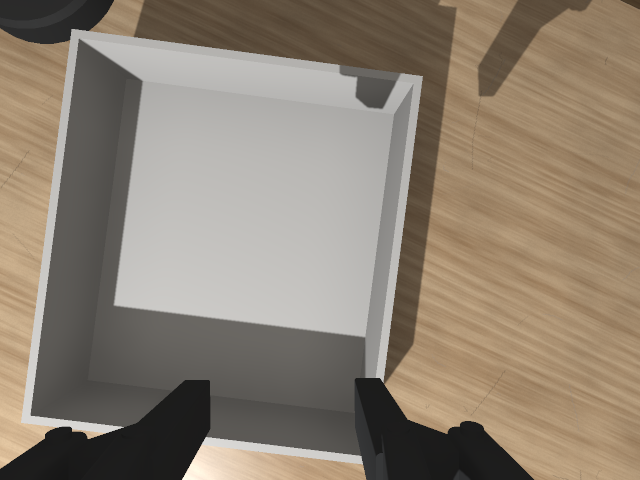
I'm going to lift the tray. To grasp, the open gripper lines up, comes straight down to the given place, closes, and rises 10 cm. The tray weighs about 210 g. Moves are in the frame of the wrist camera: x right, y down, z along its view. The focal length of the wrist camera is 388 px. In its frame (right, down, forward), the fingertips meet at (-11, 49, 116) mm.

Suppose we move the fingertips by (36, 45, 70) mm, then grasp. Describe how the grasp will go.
The fingers miss it, and close on air.
